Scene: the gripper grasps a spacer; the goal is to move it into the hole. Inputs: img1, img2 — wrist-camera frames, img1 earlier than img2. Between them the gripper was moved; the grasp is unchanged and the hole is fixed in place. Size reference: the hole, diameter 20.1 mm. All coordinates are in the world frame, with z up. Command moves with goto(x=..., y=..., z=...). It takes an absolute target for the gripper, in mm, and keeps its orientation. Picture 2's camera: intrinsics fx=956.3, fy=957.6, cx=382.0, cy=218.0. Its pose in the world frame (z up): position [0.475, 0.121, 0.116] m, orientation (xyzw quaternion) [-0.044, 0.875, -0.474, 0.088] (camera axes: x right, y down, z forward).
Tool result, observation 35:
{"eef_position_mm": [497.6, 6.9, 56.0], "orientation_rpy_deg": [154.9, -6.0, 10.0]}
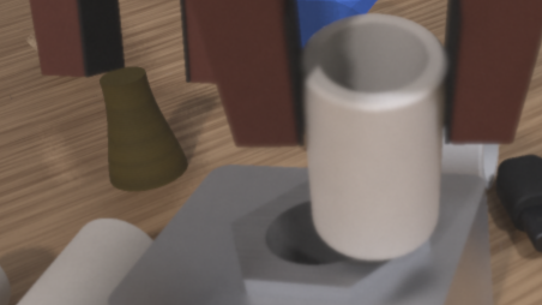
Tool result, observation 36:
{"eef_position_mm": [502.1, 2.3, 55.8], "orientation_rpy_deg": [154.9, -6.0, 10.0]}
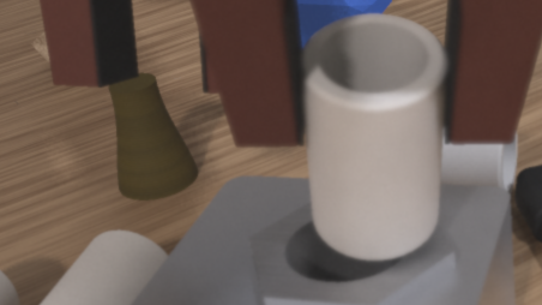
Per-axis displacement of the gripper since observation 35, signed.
[4.5, -4.6, -0.2]

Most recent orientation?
[154.9, -6.0, 10.0]

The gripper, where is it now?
[502.1, 2.3, 55.8]
